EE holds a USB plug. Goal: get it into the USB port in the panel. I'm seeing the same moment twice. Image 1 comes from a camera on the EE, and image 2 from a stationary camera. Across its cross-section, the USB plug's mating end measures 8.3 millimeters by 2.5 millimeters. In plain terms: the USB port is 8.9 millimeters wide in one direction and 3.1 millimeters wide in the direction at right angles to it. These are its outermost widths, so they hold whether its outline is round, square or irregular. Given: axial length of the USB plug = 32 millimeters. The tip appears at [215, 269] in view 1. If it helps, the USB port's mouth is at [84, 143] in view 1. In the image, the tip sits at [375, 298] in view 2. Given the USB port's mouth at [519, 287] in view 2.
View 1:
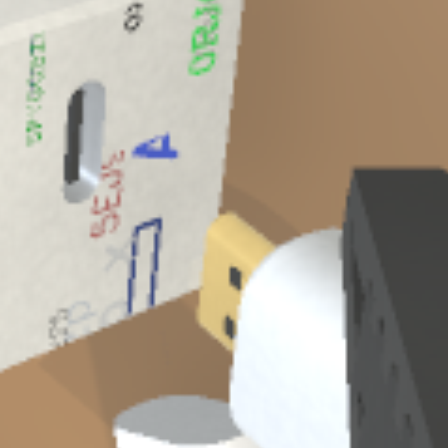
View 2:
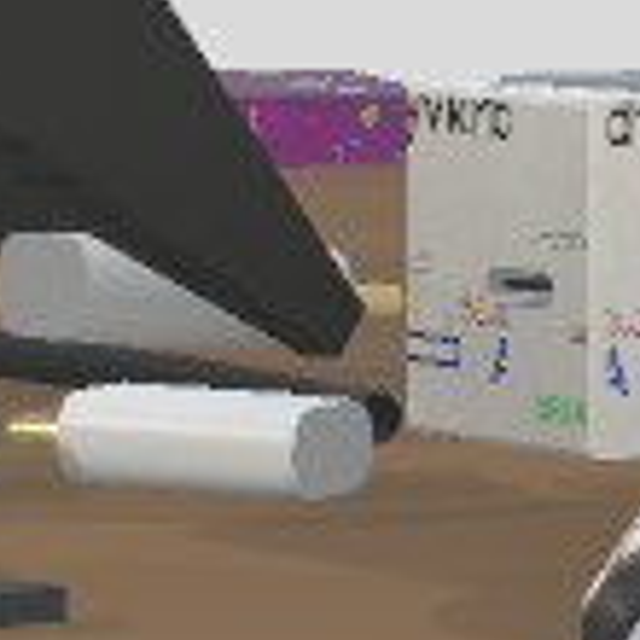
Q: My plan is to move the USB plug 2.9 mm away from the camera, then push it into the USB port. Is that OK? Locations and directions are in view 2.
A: Not yet. That move goes the wrong way. Swing the USB plug's tail end 5° down in the image, pivoting on its tip. Move the USB plug 2.9 mm towards the camera. Then slide it straight in.

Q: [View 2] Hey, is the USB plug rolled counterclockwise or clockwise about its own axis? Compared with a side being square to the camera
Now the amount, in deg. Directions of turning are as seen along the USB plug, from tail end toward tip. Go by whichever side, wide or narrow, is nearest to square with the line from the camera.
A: Clockwise, 2°
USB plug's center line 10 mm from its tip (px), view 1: [321, 355]
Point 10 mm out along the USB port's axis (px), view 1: [187, 212]
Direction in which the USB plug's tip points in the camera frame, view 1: [-0.51, -0.53, 0.68]
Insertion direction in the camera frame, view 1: [-0.58, -0.49, 0.65]
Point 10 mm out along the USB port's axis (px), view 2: [421, 293]
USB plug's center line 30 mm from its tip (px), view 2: [61, 286]
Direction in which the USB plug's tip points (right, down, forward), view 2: [0.78, 0.01, 0.63]
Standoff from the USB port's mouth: 12.5 mm
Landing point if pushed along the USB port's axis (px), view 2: [498, 290]
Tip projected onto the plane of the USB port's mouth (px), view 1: [87, 180]

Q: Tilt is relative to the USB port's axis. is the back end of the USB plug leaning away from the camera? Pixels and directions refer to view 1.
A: no

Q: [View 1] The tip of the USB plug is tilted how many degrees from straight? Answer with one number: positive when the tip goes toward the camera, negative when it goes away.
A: -3°

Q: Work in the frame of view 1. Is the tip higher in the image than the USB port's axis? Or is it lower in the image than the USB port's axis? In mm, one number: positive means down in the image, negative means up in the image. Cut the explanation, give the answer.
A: 1.8

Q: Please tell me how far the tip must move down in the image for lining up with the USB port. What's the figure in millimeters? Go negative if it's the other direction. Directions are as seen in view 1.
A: -1.8
